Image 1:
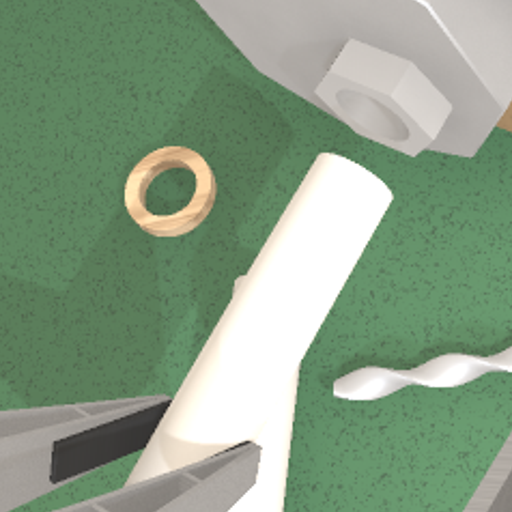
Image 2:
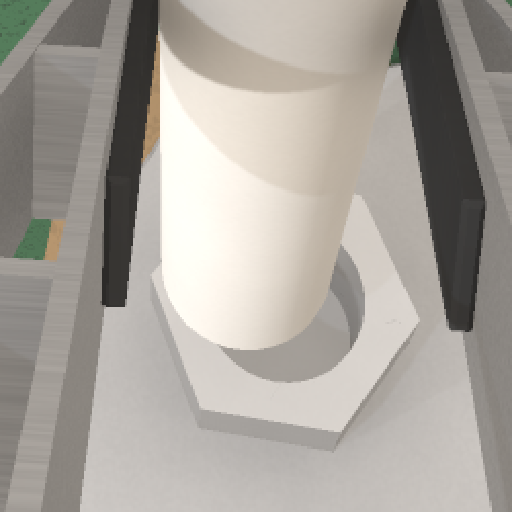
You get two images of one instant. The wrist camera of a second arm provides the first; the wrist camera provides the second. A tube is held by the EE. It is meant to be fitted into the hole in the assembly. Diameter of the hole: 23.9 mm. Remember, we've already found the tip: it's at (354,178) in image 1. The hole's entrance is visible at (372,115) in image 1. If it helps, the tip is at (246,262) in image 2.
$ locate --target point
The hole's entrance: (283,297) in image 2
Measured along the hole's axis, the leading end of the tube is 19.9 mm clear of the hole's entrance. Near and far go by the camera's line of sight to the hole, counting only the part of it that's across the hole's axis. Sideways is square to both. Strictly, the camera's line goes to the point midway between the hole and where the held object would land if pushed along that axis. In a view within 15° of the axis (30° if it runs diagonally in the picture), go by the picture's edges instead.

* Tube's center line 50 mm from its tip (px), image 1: (263,335)
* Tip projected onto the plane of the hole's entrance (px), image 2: (239,304)

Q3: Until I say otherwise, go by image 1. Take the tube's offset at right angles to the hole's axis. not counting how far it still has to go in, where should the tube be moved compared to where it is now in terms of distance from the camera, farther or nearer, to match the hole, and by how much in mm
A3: farther, 5 mm

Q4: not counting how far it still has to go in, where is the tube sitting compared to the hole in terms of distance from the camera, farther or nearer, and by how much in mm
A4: nearer, 5 mm
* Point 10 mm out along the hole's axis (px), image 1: (354,144)

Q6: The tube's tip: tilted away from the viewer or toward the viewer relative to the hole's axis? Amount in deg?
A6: Away, 0.3°

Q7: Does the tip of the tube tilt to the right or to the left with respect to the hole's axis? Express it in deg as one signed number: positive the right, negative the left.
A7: -0.2
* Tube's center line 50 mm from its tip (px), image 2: (264,120)
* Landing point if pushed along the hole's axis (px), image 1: (389,119)

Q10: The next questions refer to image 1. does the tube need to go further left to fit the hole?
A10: yes

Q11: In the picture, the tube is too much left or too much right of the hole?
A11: Too much right
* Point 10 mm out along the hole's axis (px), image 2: (288,276)
